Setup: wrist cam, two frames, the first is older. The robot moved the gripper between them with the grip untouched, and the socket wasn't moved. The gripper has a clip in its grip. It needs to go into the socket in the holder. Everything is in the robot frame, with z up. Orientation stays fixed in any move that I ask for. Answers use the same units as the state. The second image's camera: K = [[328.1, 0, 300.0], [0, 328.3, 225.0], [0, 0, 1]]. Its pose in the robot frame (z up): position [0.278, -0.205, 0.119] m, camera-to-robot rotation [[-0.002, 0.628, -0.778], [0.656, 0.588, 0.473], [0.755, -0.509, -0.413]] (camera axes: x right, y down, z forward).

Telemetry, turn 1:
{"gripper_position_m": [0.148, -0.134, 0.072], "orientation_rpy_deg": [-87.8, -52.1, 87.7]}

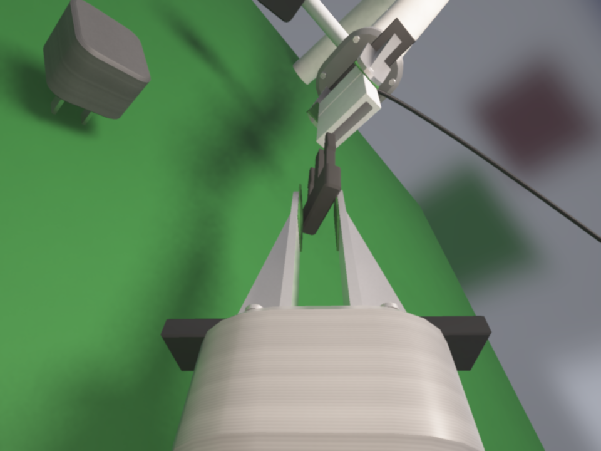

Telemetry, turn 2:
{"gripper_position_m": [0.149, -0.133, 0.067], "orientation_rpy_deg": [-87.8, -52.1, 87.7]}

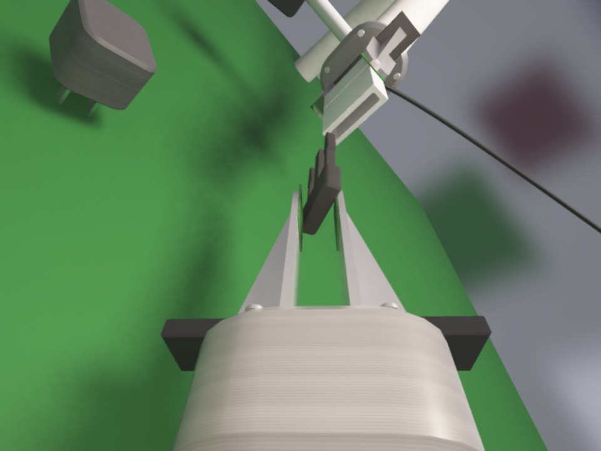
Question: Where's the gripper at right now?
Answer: [0.149, -0.133, 0.067]
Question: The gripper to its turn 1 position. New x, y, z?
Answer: [0.148, -0.134, 0.072]
